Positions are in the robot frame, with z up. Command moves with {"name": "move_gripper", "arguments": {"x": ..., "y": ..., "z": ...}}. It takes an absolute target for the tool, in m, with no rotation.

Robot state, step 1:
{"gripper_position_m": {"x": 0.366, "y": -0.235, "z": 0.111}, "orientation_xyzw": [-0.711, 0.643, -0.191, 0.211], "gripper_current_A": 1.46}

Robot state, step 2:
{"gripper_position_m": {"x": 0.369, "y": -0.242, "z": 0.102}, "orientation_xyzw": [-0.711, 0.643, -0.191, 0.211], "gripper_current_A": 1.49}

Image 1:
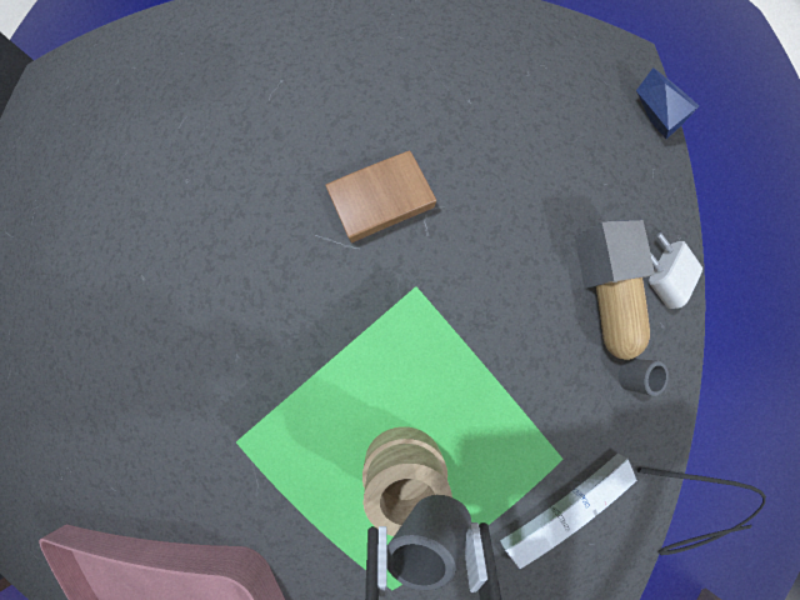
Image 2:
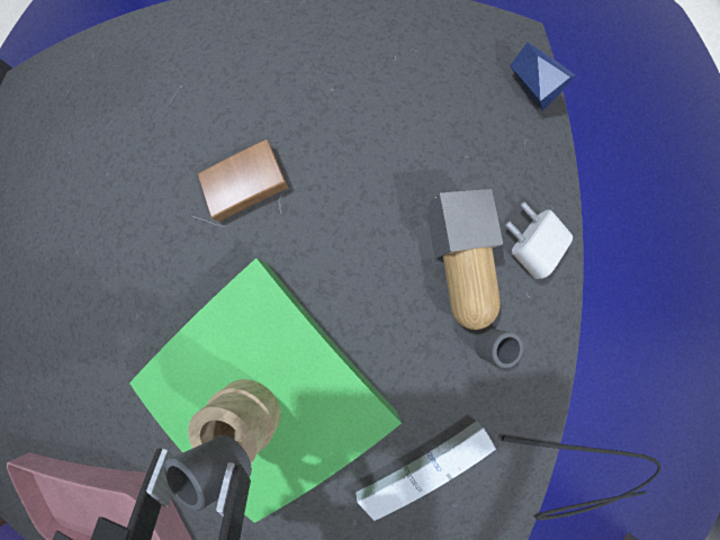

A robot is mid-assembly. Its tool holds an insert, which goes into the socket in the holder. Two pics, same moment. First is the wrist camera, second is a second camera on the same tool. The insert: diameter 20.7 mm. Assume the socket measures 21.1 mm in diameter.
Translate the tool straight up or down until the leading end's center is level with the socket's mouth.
{"name": "move_gripper", "arguments": {"x": 0.369, "y": -0.242, "z": 0.087}}
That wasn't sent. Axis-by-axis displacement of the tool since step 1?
{"x": 0.003, "y": -0.007, "z": -0.009}
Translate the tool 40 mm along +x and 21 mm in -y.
{"name": "move_gripper", "arguments": {"x": 0.409, "y": -0.263, "z": 0.102}}
